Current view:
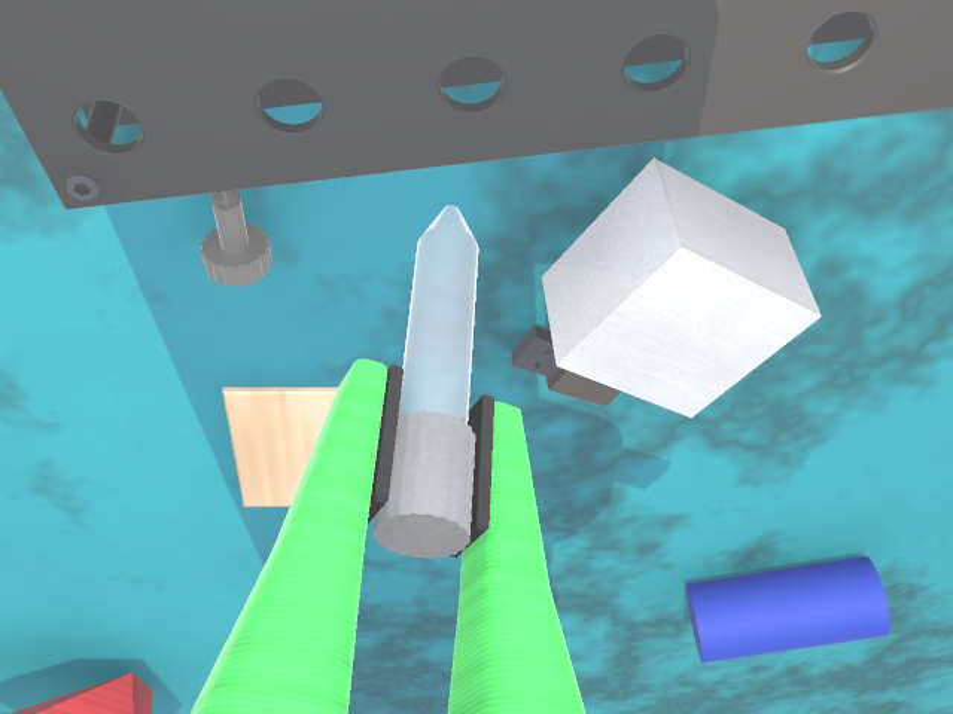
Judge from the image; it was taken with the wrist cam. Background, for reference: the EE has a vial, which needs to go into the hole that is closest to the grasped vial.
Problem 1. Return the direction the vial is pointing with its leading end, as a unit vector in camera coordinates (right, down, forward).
[0.05, -0.79, 0.62]
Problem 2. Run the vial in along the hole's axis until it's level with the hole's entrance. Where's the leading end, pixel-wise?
(443, 119)
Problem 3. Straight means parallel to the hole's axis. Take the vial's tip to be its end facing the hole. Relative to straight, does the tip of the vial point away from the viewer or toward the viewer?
toward
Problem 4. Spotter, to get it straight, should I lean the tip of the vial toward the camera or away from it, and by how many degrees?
Away from the camera, 2°
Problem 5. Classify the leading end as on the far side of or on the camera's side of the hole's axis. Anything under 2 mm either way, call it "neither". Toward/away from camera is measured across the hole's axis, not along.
far side
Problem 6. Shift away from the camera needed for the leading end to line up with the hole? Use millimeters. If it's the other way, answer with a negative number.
-5.8
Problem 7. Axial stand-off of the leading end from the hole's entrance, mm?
23.2 mm
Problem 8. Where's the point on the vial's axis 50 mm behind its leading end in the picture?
(425, 501)
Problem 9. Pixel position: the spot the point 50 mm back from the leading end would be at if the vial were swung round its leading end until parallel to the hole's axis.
(474, 490)
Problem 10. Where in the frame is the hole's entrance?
(472, 86)
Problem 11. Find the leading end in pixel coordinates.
(451, 210)
